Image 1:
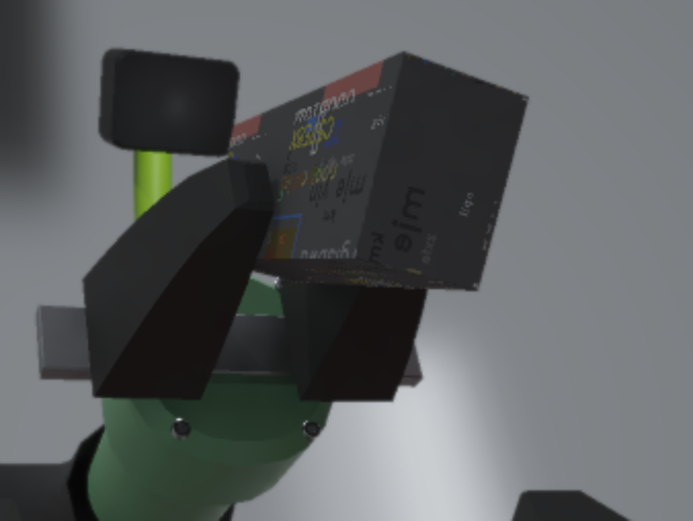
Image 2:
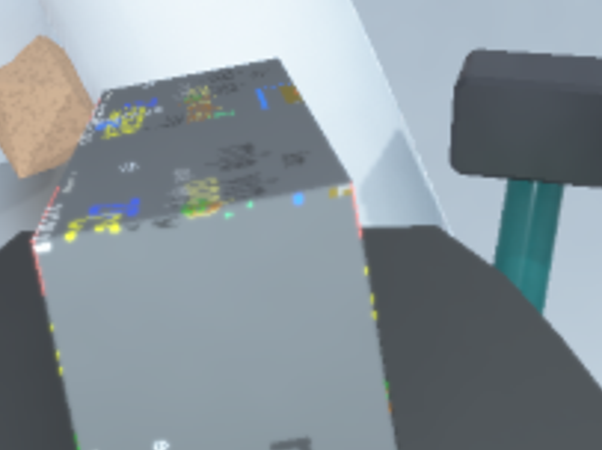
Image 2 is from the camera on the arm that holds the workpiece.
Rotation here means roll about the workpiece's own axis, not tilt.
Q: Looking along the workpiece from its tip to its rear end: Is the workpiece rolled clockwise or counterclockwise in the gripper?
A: clockwise

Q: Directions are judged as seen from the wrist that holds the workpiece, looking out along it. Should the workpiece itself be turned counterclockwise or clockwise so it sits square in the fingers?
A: clockwise

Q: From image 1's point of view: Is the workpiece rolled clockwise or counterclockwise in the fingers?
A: clockwise
